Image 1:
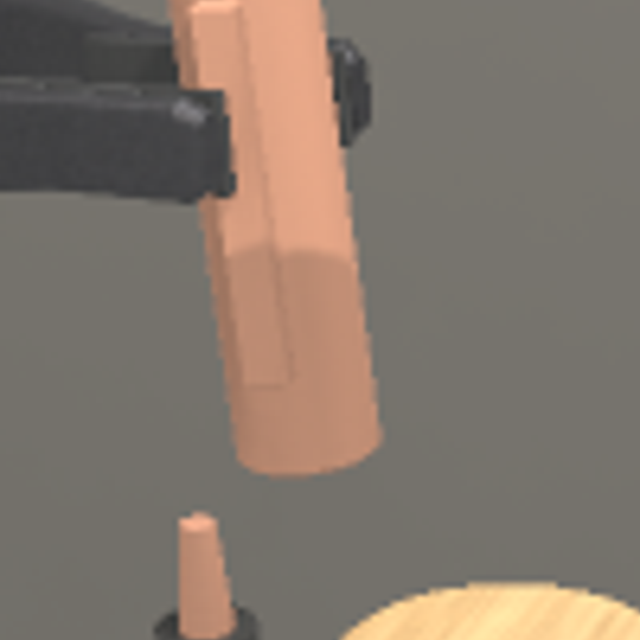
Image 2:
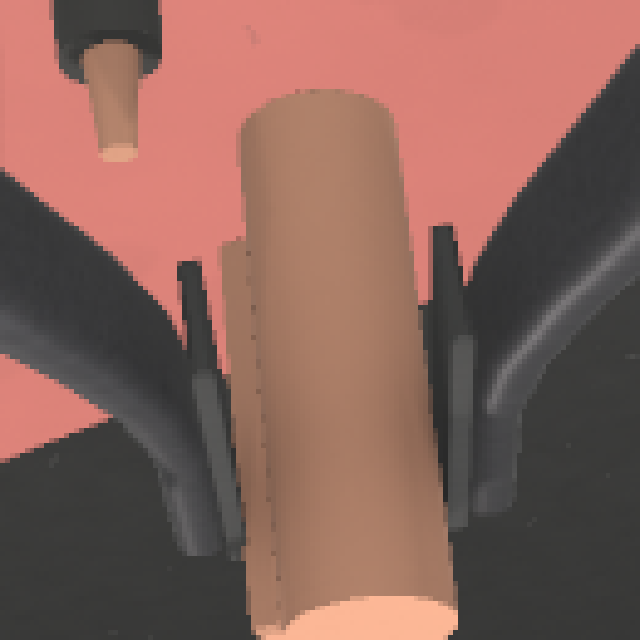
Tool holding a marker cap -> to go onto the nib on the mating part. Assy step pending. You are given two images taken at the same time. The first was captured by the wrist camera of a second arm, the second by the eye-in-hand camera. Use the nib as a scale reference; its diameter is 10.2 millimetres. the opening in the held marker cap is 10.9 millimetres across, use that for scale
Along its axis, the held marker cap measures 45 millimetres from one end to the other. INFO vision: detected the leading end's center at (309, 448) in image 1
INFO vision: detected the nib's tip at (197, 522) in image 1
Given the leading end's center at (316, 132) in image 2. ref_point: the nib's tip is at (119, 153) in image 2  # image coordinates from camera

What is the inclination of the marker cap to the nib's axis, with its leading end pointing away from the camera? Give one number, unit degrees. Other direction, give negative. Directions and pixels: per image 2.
4
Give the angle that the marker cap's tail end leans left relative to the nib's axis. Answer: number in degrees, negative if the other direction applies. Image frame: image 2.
2
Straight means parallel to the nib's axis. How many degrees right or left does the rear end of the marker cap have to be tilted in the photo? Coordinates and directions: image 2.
2° right.
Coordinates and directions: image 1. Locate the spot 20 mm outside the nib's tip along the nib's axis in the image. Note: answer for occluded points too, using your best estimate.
(179, 306)
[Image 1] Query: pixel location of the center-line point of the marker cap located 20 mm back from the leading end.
(279, 241)
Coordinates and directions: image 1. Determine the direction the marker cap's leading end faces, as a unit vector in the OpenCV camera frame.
[0.15, 0.97, 0.20]
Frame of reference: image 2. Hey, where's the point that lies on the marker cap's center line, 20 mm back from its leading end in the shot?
(338, 336)
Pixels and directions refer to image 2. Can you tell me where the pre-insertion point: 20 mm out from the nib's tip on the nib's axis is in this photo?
(139, 363)
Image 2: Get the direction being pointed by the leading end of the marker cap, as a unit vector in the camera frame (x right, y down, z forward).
[-0.11, -0.96, 0.27]
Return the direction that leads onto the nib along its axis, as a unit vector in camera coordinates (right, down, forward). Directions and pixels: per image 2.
[-0.13, -0.97, 0.21]
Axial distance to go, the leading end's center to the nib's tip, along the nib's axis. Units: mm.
1 mm
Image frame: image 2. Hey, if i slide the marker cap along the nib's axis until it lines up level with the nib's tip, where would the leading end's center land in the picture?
(315, 125)
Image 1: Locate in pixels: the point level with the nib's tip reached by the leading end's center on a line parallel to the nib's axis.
(309, 455)
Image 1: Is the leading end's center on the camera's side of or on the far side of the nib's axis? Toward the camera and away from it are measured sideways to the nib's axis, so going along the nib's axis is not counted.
far side
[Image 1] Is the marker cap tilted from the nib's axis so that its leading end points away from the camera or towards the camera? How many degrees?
1° towards
